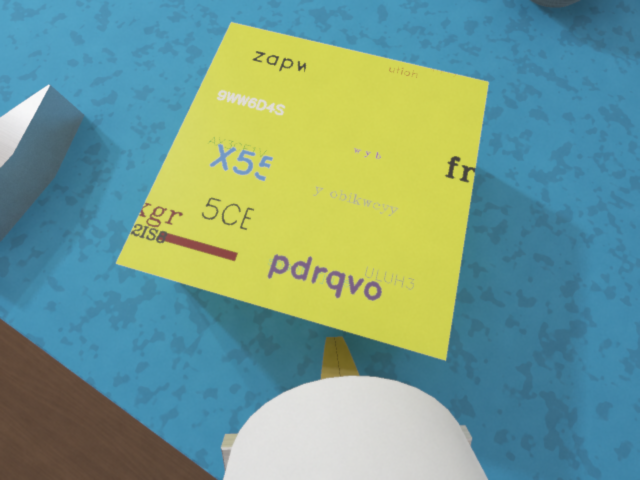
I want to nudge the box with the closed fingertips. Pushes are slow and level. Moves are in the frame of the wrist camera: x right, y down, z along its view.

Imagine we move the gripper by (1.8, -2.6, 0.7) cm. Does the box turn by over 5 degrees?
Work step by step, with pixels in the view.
The push goes from (334, 342) to (363, 295).
In the view, it goes mostly up.
The center of mass is at (320, 189). Projected to the push's height, it's at (319, 205).
The push's line passes right of the center of mass.
Pushing up, right of the center of mass, turns it counterclockwise.
Answer: Yes
